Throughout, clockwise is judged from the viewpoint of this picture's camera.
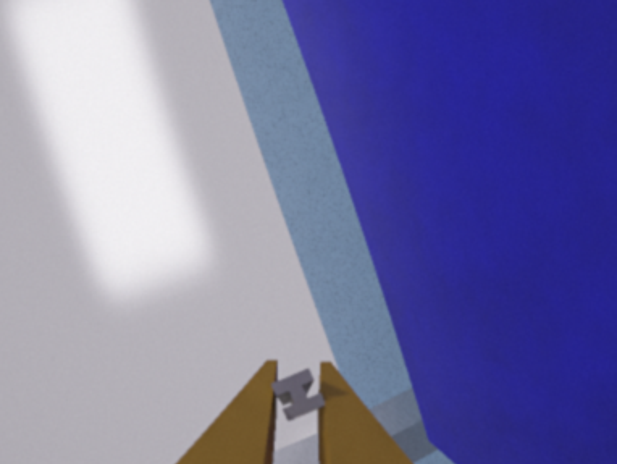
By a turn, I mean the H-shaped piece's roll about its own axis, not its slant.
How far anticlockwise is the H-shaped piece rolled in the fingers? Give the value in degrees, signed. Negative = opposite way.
+26
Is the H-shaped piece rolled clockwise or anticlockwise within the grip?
anticlockwise
